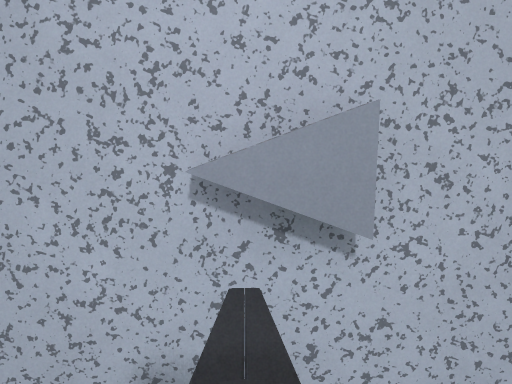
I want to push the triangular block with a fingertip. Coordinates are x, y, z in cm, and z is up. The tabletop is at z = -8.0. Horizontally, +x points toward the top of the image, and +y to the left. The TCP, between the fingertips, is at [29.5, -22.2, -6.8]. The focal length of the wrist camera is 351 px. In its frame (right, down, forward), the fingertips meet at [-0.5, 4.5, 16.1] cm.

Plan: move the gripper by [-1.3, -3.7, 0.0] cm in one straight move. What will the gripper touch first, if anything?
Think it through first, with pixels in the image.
Path of the gripper's tip: [244, 291] to [323, 316]
Height above the table: 1.2 cm to 1.2 cm
Nothing is in the way.
Answer: Nothing

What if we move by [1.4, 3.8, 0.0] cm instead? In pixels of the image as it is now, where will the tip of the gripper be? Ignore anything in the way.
[160, 263]
